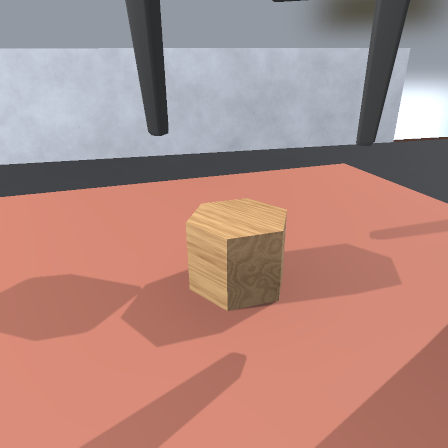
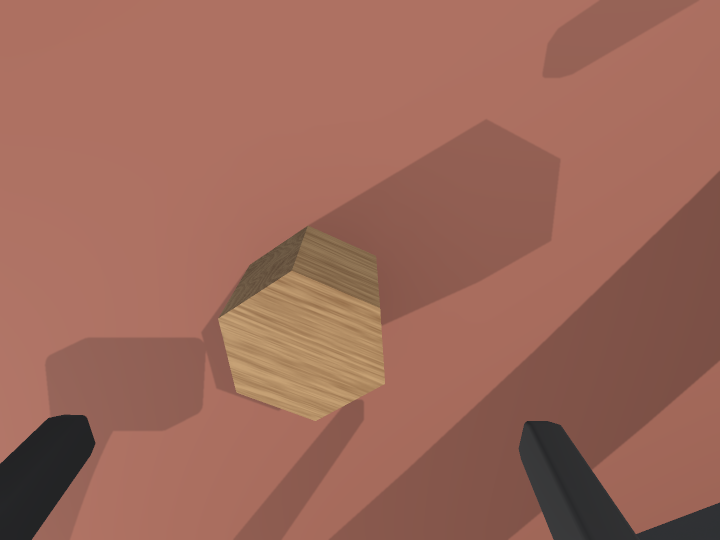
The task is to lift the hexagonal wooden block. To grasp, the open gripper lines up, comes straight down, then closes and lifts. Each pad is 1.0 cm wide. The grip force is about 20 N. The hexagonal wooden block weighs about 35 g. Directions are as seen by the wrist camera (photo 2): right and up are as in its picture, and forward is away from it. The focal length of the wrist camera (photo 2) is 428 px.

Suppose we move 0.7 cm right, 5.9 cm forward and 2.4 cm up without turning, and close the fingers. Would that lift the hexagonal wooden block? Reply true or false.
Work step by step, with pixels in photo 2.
Open fingertips: (222, 293) and (475, 296)
Their height above the table: 0.7 cm
Way in: clear.
The fingers overlap it by 2.9 cm from their tips.
Width at the pads: 4.3 cm
Once gripped, the pads press on it head-on.
Weight: about 35 g
Center of mass: (311, 319), 0.3 cm horizontally from the middle of where it's gripped
The pads can hold that.
Answer: true

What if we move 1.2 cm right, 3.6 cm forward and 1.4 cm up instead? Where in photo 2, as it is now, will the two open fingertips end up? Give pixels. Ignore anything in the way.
(213, 333) and (515, 337)

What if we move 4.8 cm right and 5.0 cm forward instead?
(344, 371) and (614, 374)
